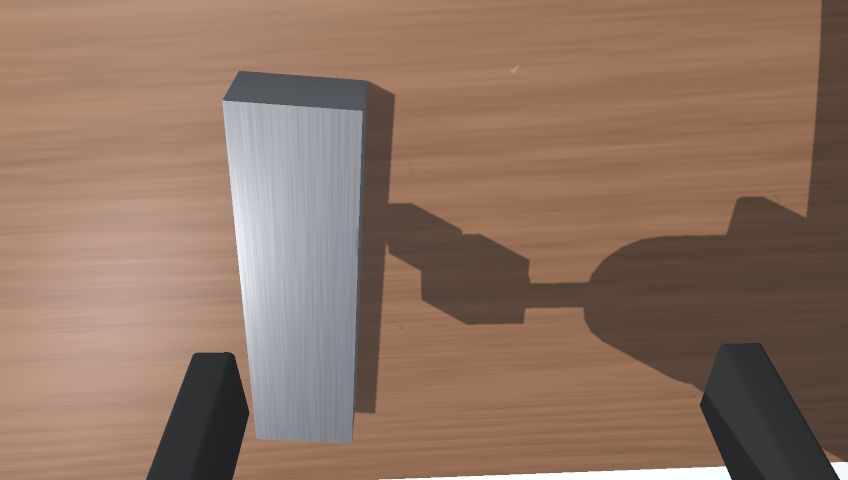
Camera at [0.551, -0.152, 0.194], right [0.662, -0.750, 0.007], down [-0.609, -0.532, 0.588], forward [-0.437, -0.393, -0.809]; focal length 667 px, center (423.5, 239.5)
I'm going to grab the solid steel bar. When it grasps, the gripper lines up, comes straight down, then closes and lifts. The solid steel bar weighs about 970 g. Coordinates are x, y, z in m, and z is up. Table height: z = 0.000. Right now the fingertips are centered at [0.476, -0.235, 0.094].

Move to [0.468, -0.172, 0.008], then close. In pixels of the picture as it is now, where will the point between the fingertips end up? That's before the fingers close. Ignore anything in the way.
[283, 74]

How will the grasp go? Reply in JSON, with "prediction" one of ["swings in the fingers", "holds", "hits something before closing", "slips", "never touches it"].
{"prediction": "swings in the fingers"}

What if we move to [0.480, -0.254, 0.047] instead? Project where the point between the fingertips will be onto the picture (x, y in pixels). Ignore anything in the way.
[522, 278]

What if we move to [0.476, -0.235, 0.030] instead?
[460, 217]
